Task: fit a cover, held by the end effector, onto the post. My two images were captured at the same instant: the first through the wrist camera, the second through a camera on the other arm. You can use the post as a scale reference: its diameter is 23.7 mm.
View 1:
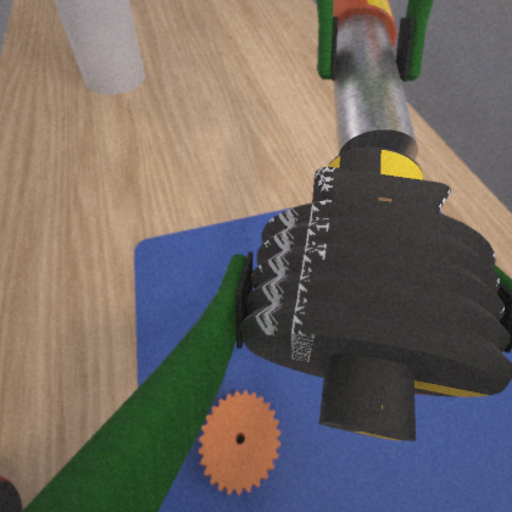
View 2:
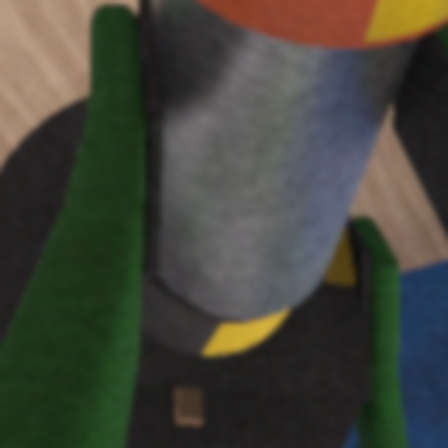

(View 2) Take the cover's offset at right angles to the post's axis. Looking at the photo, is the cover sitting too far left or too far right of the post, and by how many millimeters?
Too far left, 2 mm
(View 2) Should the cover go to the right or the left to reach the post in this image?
The right
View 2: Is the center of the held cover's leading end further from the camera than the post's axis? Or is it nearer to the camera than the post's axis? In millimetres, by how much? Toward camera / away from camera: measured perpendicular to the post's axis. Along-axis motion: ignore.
further, 3 mm
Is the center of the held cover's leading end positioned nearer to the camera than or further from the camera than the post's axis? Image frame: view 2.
further
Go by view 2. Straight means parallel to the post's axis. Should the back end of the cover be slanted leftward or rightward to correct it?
It should be slanted rightward.
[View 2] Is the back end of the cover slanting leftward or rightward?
It slants leftward.
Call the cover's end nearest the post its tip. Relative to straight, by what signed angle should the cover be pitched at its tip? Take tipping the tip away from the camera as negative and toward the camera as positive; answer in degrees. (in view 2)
+3°
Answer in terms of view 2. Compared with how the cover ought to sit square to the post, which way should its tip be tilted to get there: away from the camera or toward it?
Toward it
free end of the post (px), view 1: (377, 155)
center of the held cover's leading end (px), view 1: (373, 176)
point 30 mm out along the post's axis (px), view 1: (393, 250)
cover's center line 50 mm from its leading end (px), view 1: (365, 364)
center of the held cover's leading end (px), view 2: (217, 193)
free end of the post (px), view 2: (234, 207)
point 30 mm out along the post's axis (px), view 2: (212, 305)
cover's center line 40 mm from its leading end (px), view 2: (151, 314)
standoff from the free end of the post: 5 mm
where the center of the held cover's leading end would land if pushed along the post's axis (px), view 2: (221, 174)
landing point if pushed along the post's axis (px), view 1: (371, 163)
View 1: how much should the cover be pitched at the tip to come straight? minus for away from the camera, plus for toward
+3°
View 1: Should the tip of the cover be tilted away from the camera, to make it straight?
No
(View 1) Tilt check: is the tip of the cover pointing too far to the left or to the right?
right
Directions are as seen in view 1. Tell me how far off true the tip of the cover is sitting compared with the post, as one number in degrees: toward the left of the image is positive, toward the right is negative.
-9°
